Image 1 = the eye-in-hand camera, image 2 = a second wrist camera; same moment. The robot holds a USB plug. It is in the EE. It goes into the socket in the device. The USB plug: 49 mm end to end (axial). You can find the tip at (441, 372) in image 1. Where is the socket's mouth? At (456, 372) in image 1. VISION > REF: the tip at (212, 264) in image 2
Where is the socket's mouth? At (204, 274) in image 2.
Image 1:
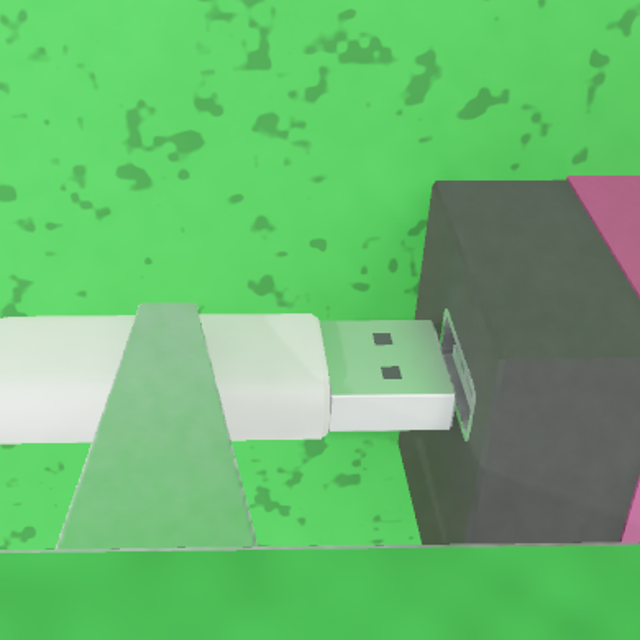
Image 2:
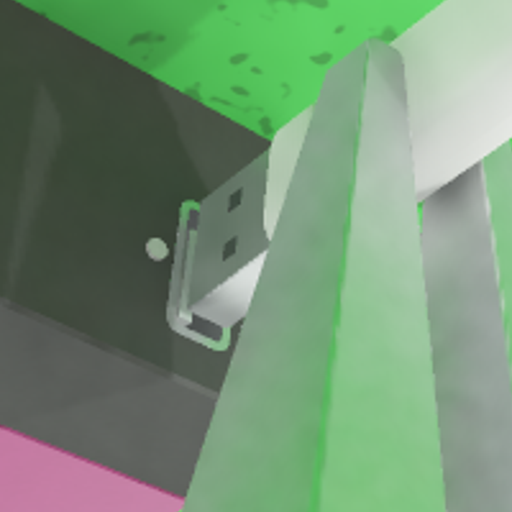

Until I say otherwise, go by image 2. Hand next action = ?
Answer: It's lined up and straight, so push it straight in.
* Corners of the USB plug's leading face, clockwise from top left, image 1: (432, 318), (457, 395), (451, 431), (427, 352)
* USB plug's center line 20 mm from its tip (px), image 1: (240, 375)
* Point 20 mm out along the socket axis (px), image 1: (254, 374)
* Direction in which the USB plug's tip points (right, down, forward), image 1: [1.00, -0.01, 0.04]
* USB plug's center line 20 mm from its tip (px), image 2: (360, 154)
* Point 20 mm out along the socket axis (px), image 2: (350, 164)
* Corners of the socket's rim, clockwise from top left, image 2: (188, 206), (233, 229), (220, 344), (173, 322)
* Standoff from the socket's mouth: 1 mm
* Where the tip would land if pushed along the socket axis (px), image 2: (203, 271)
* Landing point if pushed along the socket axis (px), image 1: (455, 372)
